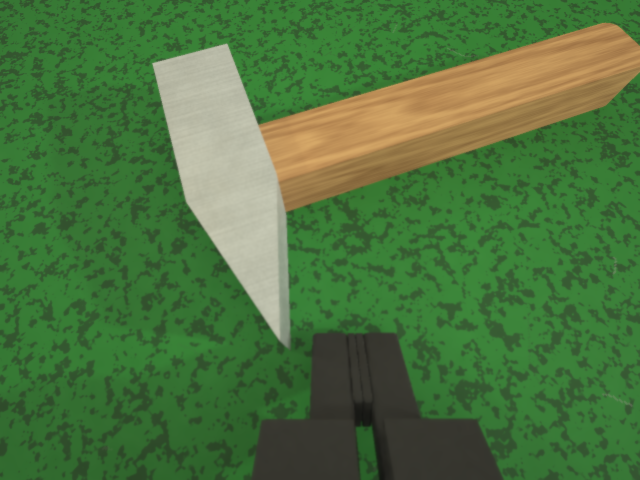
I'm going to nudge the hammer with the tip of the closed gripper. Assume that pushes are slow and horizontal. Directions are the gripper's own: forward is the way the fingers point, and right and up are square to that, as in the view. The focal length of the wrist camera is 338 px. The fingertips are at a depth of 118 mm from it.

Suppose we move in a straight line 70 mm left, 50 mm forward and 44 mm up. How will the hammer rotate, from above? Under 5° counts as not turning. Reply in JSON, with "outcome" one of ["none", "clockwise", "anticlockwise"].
{"outcome": "clockwise"}

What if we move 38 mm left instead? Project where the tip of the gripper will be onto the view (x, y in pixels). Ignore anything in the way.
(246, 345)
